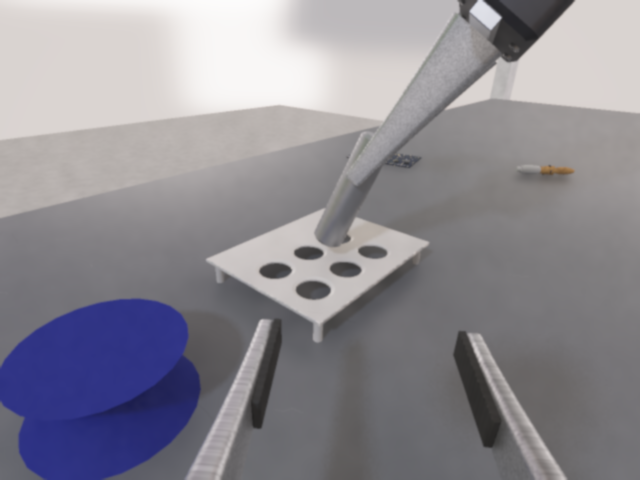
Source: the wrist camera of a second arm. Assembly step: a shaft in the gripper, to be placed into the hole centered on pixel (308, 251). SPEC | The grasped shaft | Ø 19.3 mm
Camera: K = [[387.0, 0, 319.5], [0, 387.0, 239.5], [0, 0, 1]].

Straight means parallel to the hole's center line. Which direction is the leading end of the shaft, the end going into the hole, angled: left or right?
left
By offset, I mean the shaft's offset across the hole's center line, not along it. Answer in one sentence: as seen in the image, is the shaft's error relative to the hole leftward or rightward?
Its error is rightward.
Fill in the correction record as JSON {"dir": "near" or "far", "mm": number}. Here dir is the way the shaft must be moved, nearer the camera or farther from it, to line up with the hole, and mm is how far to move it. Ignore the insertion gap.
{"dir": "far", "mm": 6.8}
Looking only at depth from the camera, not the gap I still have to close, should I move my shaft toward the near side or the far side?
Toward the far side.
